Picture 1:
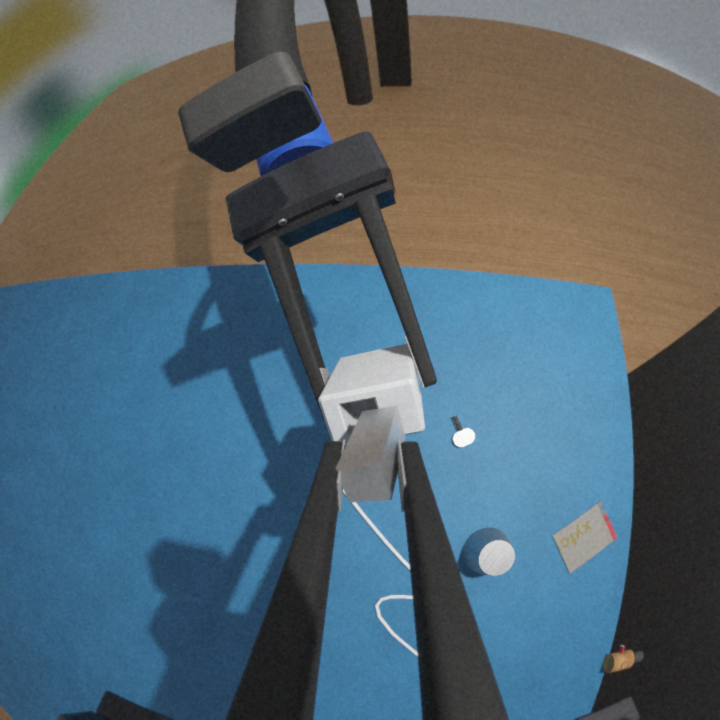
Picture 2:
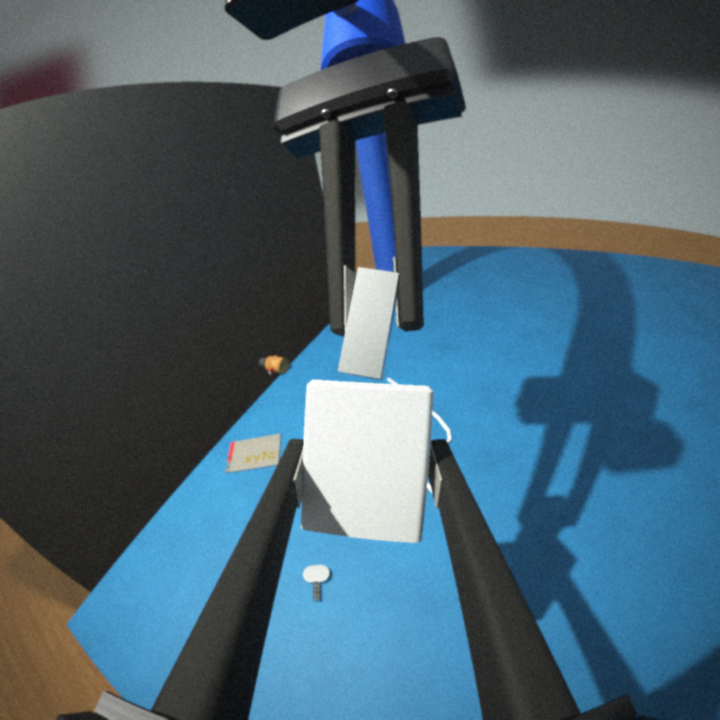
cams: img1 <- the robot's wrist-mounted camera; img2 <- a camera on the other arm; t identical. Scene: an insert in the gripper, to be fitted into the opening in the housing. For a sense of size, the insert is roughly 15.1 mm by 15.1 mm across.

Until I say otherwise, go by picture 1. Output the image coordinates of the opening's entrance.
(360, 417)

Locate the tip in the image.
(384, 424)

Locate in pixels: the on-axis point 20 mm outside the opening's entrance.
(355, 443)

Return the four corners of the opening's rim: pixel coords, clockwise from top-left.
(338, 405), (374, 398), (382, 430), (348, 435)

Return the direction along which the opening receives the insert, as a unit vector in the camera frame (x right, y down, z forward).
[0.10, -0.30, 0.95]

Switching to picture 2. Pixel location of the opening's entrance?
(385, 385)

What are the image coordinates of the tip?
(361, 376)

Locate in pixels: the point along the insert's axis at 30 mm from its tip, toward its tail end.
(375, 298)

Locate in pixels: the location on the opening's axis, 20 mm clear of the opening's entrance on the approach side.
(388, 330)

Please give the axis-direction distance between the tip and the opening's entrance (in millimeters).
2.9 mm

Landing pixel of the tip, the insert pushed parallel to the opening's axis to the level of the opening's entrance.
(360, 384)

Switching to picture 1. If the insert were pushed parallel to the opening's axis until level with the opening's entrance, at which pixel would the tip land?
(384, 420)

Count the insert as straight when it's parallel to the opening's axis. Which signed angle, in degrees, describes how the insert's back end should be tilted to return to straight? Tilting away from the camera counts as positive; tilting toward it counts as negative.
-3°

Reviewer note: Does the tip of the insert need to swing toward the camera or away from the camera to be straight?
The tip needs to swing 3° away from the camera.

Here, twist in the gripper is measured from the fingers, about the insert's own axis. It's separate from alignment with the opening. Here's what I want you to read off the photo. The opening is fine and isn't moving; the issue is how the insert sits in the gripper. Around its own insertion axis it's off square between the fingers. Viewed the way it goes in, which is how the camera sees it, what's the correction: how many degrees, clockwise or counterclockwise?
16 degrees clockwise

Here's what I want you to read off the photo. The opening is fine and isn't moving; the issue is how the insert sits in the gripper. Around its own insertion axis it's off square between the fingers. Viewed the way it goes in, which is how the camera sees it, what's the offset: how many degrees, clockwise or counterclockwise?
16 degrees counterclockwise
